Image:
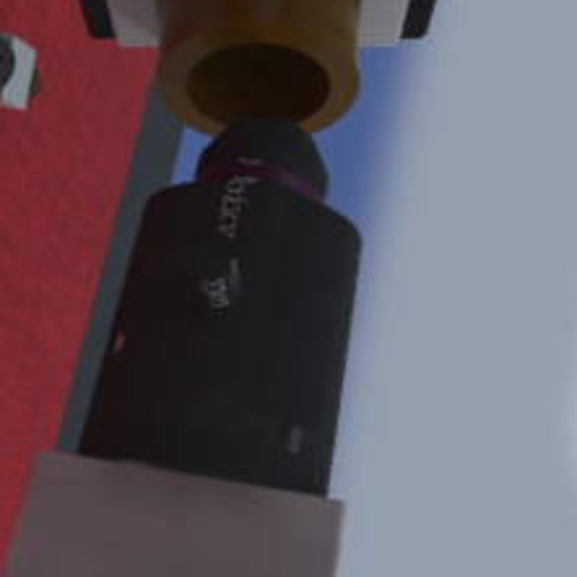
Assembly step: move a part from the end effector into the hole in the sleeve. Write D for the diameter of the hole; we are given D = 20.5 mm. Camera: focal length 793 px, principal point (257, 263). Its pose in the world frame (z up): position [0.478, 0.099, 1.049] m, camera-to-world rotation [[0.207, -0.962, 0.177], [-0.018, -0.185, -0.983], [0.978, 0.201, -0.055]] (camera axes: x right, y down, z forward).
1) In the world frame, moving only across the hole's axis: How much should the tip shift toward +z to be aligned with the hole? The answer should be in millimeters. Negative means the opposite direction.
-1.6
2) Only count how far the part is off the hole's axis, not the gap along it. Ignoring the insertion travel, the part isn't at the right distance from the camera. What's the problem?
It's too far from the camera.
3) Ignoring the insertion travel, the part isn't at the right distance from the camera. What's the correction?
Bring it closer to the camera.
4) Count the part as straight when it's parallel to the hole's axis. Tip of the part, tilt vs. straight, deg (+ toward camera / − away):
-2°
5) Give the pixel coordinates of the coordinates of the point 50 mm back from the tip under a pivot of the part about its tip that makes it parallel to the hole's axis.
(272, 524)
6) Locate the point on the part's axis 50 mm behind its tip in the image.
(192, 514)
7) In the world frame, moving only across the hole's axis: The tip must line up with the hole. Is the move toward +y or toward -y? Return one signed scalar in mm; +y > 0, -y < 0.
1.7
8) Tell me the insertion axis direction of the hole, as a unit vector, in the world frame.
[0.96, -0.21, -0.21]
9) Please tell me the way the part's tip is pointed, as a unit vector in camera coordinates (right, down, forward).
[0.18, -0.89, 0.42]
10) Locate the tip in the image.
(269, 144)
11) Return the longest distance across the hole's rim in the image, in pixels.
146 px
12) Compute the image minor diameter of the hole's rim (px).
86 px
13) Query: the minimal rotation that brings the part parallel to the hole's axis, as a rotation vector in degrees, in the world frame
[3, 10, 2]
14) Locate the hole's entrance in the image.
(257, 90)
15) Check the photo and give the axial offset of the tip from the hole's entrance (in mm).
7.7 mm
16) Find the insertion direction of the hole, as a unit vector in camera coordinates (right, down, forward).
[0.00, -0.92, 0.39]
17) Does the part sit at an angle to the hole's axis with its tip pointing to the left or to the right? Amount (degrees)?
right, 10°
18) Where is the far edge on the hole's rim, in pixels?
(258, 129)
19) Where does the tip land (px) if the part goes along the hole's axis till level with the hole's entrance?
(269, 97)
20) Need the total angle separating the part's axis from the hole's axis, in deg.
10°
